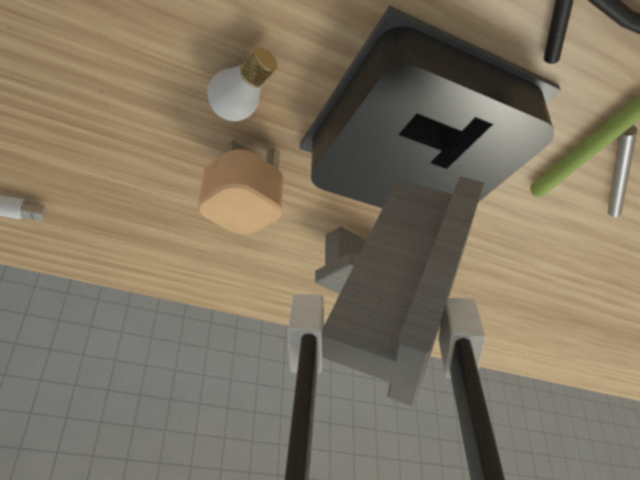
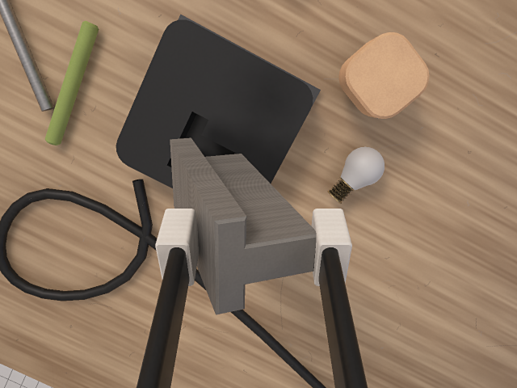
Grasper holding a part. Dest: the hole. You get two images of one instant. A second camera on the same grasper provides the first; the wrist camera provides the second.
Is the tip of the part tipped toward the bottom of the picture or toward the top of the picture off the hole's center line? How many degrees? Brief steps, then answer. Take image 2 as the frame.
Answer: Tip at [207, 170]
50 mm back along its center line: [238, 217]
If it were straight, that would be at [186, 195]
The difference has a component of 25.1 px toward the bottom of the picture
At about 2.68 px/mm, that's 25.1 / 2.68 = 9.4 mm
Its tail end leans asin(9.4 / 50) = 11° that way, so its tip points toward the top of the picture
=> 11° up
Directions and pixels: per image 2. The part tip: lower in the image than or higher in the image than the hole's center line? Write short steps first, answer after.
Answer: Tip at [207, 170], hole at [206, 152]
Gap along the axis ≈ 38.9 mm
Pushed straight in, it lands at [217, 157]
Its miss has a component of 5.3 px toward the bottom of the picture
Scale that way ≈ 1.77 px/mm
Offset = 5.3 / 1.77 = 3.0 mm
=> Lower
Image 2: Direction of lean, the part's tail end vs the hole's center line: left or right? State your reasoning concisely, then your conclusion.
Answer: Tip at [207, 170]
50 mm back along its center line: [238, 217]
If it were straight, that would be at [186, 195]
The difference has a component of 50.4 px right
At about 2.77 px/mm, that's 50.4 / 2.77 = 18.2 mm
Its tail end leans asin(18.2 / 50) = 21° that way, so its tip points left
=> Right
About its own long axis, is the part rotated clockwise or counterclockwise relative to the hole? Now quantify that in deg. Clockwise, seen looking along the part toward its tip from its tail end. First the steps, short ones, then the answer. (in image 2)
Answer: Across its tip, its midline runs from [173, 173] to [238, 167]
Matched to the hole, that would run from [176, 158] to [235, 181]
So it's rolled about 27° counterclockwise
=> 27° counterclockwise
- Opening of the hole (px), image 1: [438, 136]
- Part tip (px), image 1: [434, 202]
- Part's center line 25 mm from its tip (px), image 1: [417, 243]
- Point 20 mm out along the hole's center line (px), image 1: [443, 170]
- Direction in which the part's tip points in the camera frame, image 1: [0.39, -0.66, 0.64]
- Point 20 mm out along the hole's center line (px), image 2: [200, 157]
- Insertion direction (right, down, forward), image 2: [0.03, -0.23, 0.97]
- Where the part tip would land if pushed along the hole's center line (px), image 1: [426, 131]
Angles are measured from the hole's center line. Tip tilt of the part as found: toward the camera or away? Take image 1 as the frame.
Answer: As found, the tip is tilted 16° away from the camera.
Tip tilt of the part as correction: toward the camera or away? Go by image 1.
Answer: As correction, the tip should be tilted 16° toward the camera.
